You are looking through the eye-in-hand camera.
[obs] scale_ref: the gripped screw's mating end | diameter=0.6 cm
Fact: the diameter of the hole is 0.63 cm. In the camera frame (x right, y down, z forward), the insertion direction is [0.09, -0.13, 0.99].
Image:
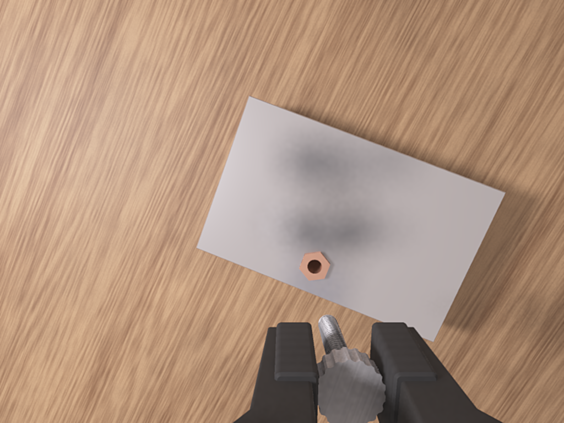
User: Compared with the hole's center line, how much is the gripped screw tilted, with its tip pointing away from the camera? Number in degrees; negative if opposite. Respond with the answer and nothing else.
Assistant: +4
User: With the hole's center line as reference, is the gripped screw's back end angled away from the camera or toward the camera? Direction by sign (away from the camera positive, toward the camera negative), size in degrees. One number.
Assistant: -4
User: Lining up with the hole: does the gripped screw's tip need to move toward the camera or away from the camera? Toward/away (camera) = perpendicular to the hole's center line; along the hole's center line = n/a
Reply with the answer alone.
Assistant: Toward
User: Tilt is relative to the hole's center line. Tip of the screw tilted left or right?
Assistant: Left
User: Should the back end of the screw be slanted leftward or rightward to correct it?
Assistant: It should be slanted leftward.
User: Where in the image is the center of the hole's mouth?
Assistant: (314, 266)
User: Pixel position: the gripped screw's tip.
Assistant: (327, 323)
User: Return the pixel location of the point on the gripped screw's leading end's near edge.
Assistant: (327, 314)
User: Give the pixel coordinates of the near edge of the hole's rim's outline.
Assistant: (314, 259)
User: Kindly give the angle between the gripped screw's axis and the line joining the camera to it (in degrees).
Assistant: 22 degrees
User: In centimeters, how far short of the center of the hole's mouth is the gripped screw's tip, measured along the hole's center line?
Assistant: 4.47 cm
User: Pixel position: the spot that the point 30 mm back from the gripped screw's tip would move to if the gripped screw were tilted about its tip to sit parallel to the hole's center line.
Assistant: (331, 383)
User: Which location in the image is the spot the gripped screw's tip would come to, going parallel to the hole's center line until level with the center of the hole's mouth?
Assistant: (324, 277)
